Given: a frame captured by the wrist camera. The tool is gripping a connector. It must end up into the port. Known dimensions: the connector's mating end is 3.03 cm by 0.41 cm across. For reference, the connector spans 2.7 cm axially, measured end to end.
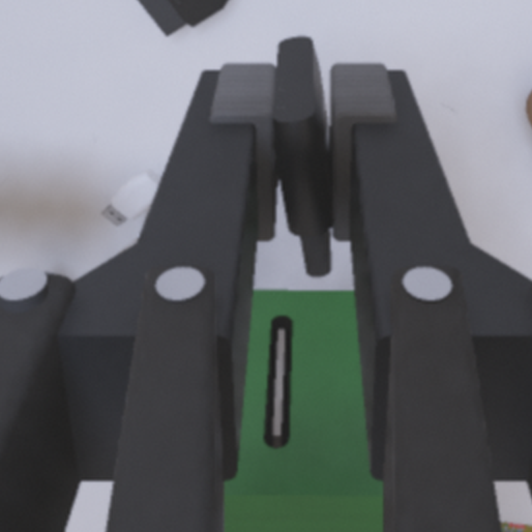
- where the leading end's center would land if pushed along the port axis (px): [316, 375]
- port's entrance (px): [279, 375]
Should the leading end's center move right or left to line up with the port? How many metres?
left, 0.0068 m
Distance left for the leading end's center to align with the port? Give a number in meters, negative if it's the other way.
0.0068
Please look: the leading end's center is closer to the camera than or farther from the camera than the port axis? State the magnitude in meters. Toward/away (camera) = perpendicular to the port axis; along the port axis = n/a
0.0000 m
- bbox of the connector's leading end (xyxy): [305, 167, 332, 278]
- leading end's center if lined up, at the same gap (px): [277, 217]
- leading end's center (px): [317, 217]
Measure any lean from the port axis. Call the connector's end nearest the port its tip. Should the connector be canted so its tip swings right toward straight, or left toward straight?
Left
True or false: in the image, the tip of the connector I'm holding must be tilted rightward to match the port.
False
